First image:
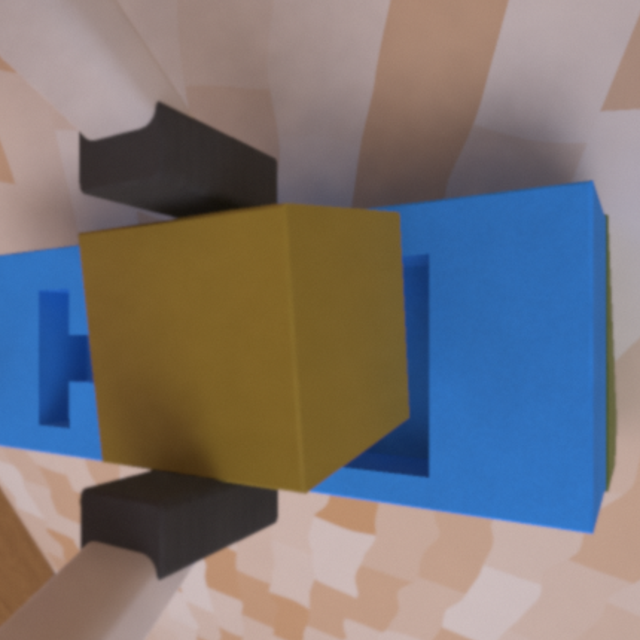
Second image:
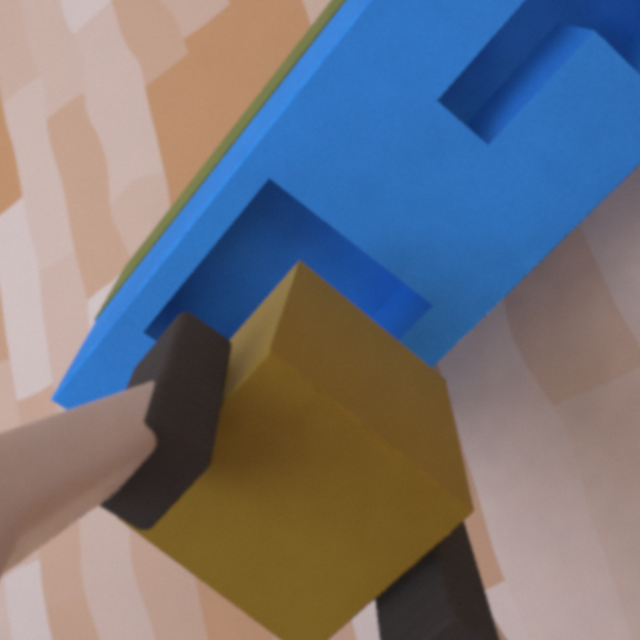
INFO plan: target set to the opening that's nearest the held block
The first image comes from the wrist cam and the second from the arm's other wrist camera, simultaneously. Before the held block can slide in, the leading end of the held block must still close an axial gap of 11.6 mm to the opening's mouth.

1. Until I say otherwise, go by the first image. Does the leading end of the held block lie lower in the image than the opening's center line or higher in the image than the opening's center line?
higher
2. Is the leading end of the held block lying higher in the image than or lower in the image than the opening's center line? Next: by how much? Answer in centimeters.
0.87 cm higher
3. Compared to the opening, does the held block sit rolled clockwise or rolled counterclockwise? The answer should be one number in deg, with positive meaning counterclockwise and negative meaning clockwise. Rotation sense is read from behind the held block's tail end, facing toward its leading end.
0.0
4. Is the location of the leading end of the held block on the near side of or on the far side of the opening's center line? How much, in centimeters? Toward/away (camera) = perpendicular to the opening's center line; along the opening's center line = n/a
0.28 cm to the near side
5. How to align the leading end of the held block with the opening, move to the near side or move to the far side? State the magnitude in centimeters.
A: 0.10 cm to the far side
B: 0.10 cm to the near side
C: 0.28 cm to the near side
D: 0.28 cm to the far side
D
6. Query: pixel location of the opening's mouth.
[326, 363]
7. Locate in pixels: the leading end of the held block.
[312, 318]
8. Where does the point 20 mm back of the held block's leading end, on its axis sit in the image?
[255, 332]
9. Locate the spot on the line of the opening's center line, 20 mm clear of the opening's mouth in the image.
[277, 367]
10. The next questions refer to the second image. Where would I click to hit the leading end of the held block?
[312, 384]
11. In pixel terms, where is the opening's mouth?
[286, 319]
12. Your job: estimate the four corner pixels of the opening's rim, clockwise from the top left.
[269, 177], [433, 305], [301, 439], [142, 332]
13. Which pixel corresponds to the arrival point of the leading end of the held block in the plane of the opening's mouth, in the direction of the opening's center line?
[311, 352]
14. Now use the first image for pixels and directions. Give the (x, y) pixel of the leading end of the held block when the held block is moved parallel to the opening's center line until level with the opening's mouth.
[338, 320]
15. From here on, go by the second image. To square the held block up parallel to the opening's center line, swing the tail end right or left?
right
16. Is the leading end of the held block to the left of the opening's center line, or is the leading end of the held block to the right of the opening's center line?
right
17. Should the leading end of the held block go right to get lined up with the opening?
no
